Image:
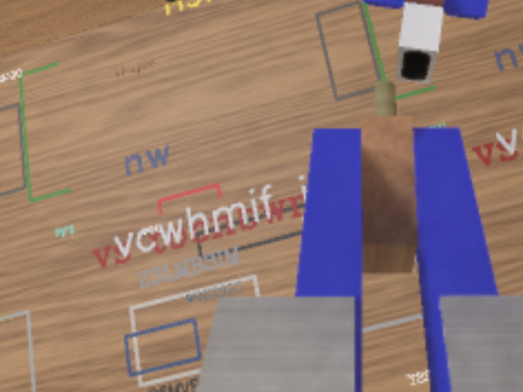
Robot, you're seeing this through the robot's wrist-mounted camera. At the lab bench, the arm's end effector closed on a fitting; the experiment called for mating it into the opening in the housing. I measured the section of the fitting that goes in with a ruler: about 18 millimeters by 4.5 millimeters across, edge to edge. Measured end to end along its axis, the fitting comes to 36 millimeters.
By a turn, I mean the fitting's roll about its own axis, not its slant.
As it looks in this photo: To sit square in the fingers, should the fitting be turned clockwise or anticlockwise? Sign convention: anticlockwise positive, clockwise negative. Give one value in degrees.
0
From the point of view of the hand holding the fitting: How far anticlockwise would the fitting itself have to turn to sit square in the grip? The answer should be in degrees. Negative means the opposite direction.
0
